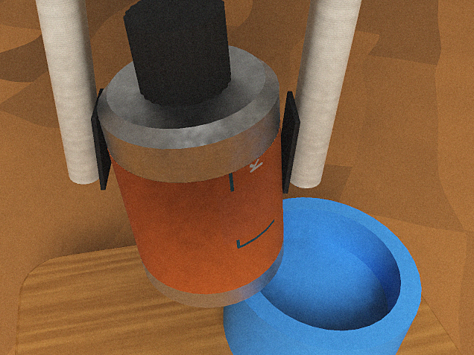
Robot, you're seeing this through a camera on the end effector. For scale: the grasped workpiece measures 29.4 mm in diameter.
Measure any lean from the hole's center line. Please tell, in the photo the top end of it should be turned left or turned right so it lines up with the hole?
right
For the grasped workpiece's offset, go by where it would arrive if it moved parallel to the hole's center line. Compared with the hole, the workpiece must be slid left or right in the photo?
Right
